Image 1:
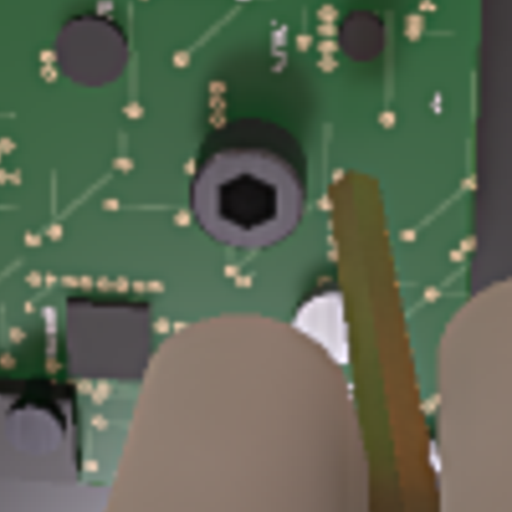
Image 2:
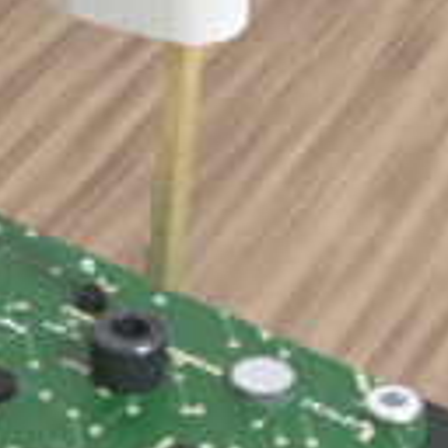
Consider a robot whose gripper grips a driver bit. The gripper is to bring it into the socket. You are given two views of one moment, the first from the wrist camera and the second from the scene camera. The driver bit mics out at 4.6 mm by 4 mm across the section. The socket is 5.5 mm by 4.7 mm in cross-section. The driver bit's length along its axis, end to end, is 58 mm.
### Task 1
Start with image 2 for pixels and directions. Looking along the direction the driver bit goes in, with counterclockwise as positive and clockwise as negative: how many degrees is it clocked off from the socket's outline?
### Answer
11.1°
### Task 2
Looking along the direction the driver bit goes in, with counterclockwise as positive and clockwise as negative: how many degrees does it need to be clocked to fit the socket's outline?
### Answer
-11.1°
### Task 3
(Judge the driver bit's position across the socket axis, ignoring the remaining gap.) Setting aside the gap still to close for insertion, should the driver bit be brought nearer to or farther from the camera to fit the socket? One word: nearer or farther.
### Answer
nearer
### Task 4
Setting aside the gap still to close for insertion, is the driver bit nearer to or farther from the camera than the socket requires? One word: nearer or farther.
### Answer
farther
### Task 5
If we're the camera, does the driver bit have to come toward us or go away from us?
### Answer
toward us
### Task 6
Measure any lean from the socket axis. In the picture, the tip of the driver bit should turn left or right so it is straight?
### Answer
right
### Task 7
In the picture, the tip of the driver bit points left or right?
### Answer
left
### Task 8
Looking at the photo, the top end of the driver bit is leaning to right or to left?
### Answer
right
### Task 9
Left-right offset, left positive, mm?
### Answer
-4 mm
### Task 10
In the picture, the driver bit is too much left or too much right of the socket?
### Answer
Too much right
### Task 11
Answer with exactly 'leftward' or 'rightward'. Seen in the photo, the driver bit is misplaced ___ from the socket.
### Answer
rightward
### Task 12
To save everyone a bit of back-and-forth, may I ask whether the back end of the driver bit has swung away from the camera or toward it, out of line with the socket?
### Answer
Away
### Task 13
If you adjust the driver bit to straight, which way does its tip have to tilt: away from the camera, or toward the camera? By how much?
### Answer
Away from the camera, 2.8 degrees
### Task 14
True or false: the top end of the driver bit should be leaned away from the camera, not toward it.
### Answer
False
